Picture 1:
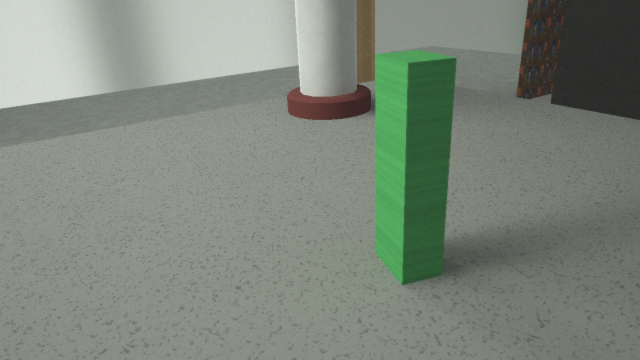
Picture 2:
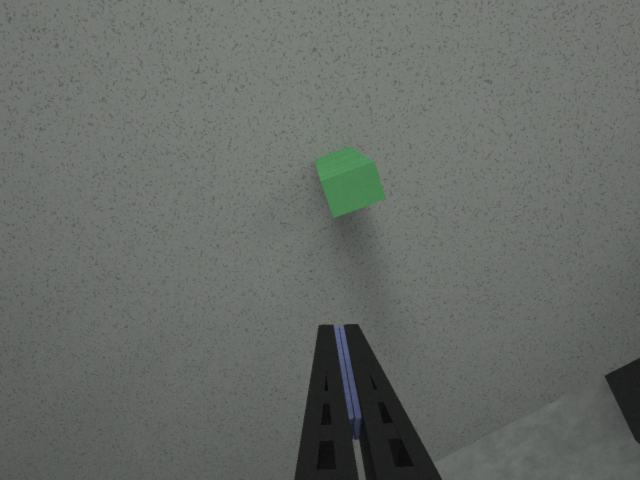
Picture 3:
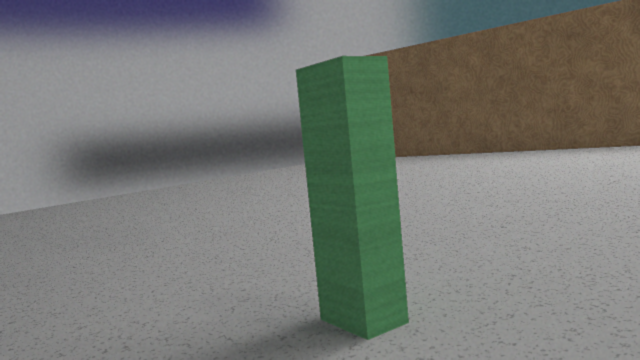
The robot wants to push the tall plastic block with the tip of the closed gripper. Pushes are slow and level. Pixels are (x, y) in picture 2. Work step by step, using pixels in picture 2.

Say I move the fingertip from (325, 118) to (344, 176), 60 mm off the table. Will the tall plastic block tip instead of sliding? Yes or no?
Center of mass: (343, 175)
The push is 60 mm up, and the edge of the base is 10 mm past the center of mass.
Tipping takes table friction over about 0.2, and most tables have more.
Answer: Yes
